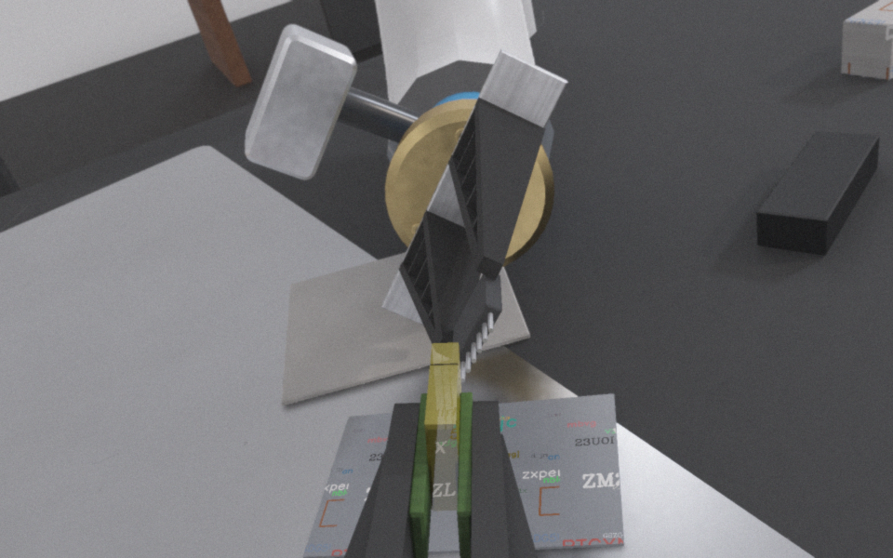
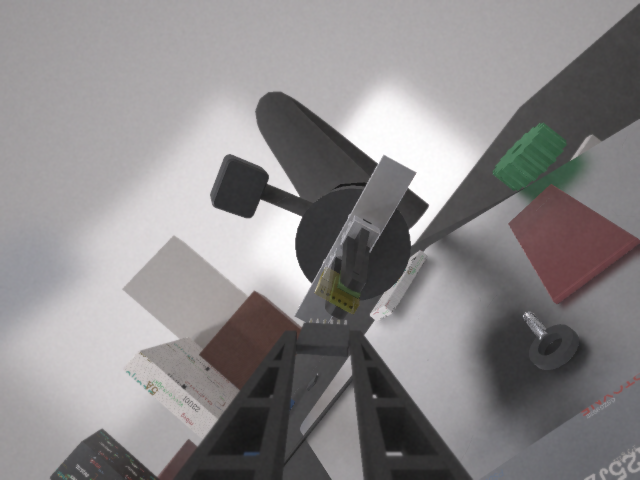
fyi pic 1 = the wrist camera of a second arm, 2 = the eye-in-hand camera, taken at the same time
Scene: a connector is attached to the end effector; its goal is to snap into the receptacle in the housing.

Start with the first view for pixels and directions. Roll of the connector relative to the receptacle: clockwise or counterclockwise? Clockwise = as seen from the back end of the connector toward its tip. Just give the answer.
counterclockwise

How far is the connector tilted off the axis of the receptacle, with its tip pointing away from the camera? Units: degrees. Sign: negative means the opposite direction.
0
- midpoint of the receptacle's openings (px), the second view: [336, 299]
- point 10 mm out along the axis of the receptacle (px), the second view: [334, 310]

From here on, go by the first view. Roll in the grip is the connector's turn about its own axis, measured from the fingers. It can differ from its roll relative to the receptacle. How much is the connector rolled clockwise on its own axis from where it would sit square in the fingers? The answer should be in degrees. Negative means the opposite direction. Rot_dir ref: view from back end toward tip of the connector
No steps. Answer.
0
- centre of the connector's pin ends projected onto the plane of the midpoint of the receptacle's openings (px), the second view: [330, 310]
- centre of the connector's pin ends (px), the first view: [476, 355]
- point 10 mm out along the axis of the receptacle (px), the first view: [449, 352]
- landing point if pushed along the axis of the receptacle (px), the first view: [476, 382]
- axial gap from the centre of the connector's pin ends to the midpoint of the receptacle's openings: 8.8 mm
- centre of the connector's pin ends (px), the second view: [328, 320]
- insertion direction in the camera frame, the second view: [0.11, -0.22, 0.97]
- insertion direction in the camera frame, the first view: [-0.03, 0.46, -0.89]
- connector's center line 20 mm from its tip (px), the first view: [476, 305]
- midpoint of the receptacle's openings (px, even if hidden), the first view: [448, 382]
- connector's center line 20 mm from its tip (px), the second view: [322, 348]
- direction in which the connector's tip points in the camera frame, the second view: [0.11, -0.22, 0.97]
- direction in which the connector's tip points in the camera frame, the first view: [-0.03, 0.46, -0.89]

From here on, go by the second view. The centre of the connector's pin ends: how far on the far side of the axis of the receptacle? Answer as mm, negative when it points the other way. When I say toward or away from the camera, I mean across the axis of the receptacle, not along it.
5.1

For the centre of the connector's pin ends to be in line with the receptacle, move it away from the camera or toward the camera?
toward
